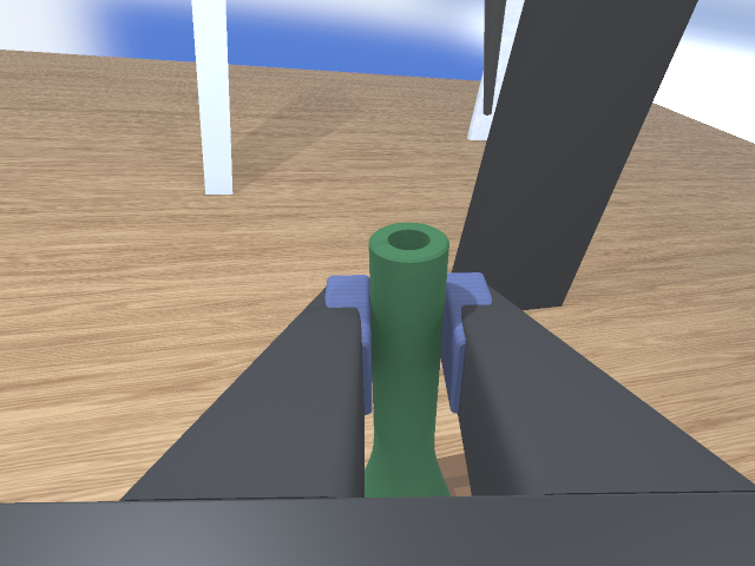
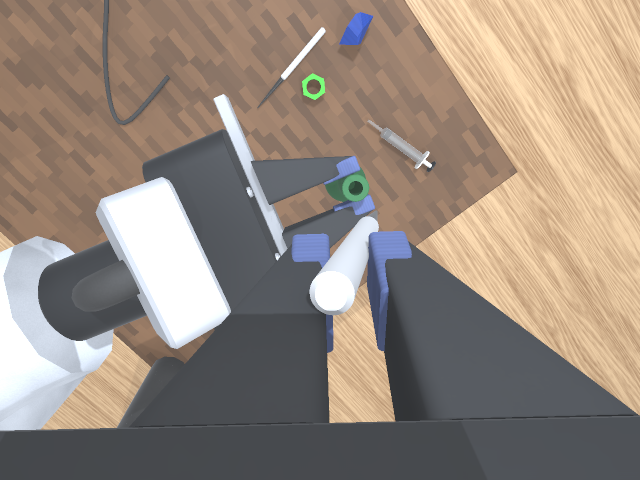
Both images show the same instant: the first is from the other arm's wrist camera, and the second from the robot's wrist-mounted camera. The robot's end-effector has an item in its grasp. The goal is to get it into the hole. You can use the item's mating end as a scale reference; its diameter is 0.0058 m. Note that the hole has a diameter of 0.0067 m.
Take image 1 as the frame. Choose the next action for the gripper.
Swing the item's tail end 2.8° to the right and 10.5° away from the viewer, pivoting on its tip. Shift the item 0.0103 m to the left and 0.0050 m toward the viewer. Then slide it straight in.
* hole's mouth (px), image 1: (408, 239)
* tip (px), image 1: (487, 113)
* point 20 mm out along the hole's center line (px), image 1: (412, 109)
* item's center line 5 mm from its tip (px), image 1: (489, 78)
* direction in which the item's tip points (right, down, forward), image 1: [0.10, 0.73, 0.68]
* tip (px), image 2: (376, 211)
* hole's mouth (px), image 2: (355, 188)
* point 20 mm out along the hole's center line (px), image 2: (359, 190)
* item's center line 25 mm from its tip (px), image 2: (372, 218)
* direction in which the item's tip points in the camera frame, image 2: [0.21, -0.16, 0.97]
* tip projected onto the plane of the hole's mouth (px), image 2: (370, 207)
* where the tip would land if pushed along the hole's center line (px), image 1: (475, 228)

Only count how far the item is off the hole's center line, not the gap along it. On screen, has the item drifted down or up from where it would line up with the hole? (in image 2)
Down

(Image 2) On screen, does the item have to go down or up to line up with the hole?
Up
